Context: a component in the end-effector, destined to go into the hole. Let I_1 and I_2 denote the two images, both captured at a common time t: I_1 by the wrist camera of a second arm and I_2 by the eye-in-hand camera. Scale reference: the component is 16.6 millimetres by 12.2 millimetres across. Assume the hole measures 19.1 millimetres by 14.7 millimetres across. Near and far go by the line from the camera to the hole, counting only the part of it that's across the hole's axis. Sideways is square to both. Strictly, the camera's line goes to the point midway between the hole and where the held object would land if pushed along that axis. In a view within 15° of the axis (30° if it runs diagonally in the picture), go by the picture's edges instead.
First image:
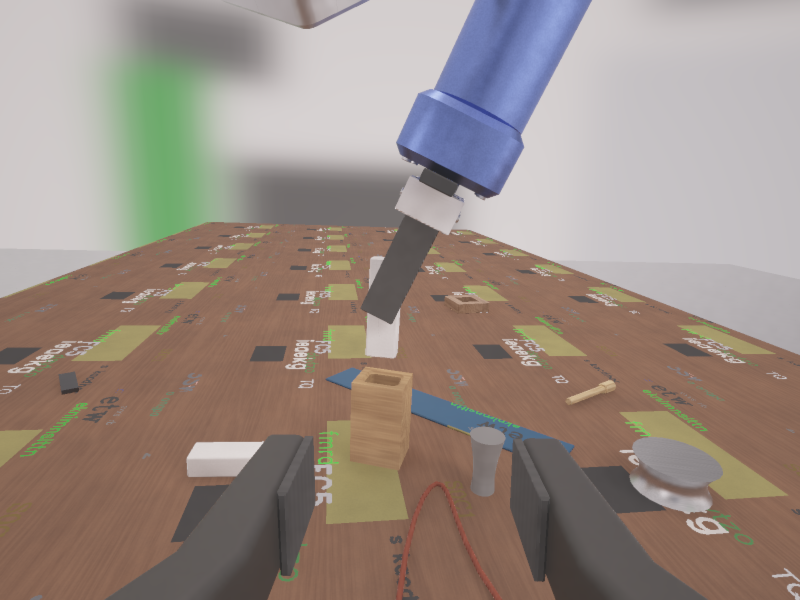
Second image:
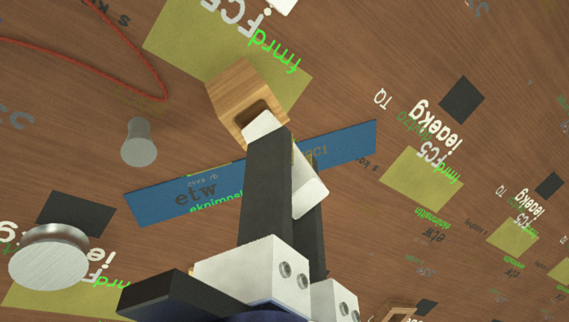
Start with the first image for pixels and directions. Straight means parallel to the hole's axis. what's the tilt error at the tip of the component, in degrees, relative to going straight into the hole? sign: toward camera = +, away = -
+3°
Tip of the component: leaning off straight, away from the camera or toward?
Toward
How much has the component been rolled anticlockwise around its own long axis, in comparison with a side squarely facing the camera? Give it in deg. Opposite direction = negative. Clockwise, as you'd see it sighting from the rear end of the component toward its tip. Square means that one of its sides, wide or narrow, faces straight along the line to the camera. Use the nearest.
-8
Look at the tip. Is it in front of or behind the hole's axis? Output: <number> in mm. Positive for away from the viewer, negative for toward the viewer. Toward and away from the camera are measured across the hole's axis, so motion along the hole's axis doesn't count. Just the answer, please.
-3.5
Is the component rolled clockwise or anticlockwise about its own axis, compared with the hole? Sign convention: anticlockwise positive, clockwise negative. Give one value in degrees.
7
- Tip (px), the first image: (381, 354)
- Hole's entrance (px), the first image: (383, 377)
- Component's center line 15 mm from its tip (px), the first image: (383, 328)
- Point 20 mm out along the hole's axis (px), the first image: (384, 344)
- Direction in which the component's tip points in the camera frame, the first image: [-0.06, 0.98, 0.19]
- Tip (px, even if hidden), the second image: (260, 127)
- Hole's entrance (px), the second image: (255, 119)
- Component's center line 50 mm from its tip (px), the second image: (301, 193)
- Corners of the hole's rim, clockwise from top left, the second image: (232, 119), (263, 98), (277, 118), (248, 139)
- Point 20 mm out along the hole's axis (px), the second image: (266, 137)
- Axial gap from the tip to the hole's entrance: 15.7 mm
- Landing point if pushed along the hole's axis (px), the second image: (252, 113)
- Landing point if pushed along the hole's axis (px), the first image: (380, 380)
